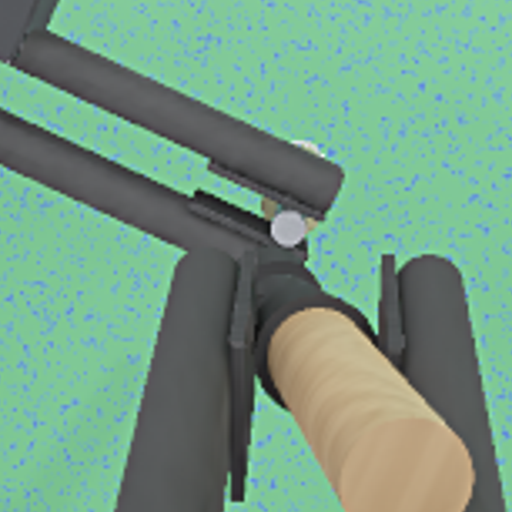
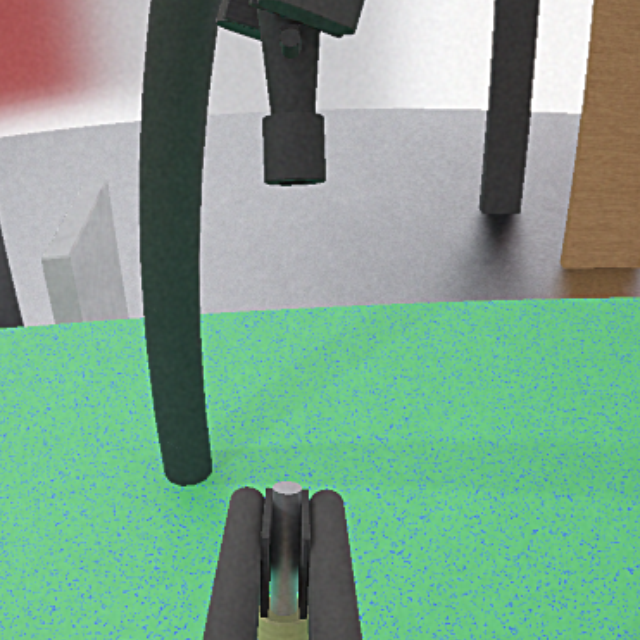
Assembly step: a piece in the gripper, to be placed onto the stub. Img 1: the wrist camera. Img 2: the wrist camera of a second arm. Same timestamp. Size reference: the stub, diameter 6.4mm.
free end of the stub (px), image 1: [288, 228]
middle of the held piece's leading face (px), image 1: [268, 287]
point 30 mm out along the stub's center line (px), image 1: [283, 255]
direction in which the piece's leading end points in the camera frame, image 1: [-0.20, -0.04, 0.98]
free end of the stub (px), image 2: [287, 487]
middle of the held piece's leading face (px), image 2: [295, 182]
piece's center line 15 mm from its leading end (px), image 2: [292, 107]
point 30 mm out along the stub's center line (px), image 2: [291, 355]
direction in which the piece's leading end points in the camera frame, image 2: [0.03, 0.98, 0.18]
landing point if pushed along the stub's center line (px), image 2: [284, 490]
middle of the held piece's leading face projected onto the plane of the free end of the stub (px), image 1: [282, 222]

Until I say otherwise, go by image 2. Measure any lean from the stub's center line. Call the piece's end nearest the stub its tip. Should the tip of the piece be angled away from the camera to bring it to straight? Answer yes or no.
yes

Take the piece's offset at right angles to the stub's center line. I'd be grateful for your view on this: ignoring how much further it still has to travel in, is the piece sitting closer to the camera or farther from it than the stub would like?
closer

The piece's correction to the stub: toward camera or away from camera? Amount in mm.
Away from camera, 2 mm.

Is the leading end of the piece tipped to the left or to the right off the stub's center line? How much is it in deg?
4° right
